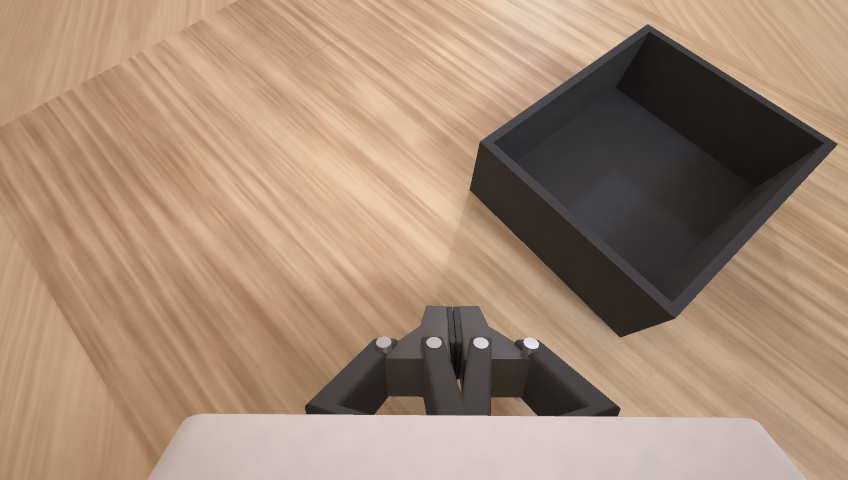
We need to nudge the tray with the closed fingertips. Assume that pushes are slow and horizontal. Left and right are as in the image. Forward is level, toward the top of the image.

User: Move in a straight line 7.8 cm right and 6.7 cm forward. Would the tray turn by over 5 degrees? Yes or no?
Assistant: No
